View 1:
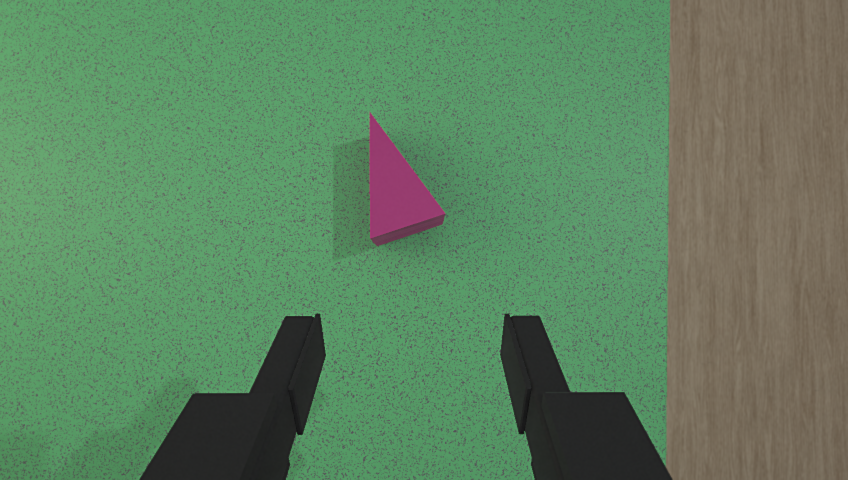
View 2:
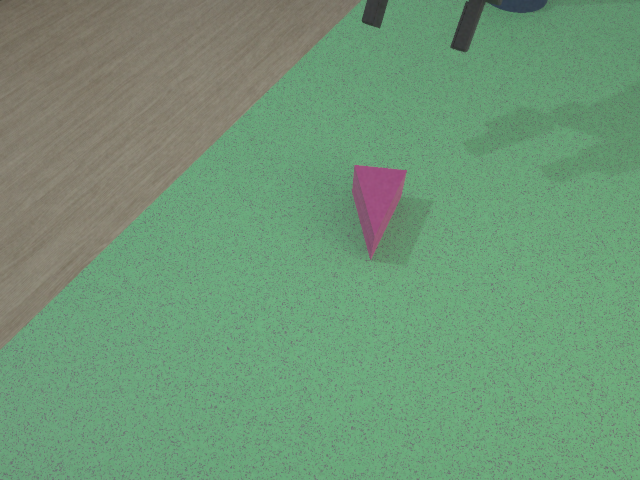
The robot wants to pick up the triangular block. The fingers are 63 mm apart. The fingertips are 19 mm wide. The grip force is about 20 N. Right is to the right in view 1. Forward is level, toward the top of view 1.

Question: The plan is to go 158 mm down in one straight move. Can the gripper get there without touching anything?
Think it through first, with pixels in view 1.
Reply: Path of the gripper's tip: (412, 334) to (417, 316)
Height above the table: 134 mm to -24 mm
After 130 mm, a finger hits the table at (466, 328).
Answer: No.
